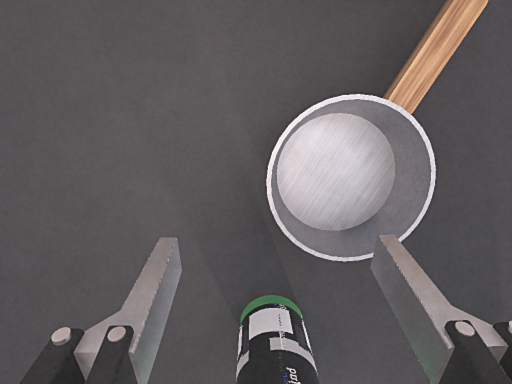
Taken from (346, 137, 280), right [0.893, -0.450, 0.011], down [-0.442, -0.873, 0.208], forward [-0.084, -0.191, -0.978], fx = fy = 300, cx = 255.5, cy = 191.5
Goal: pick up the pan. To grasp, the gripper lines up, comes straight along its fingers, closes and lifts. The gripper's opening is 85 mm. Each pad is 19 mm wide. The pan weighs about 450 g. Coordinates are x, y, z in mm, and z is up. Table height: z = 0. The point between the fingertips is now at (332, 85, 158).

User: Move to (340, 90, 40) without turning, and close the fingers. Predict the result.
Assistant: It swings in the fingers, since they grip too far from its center of mass.
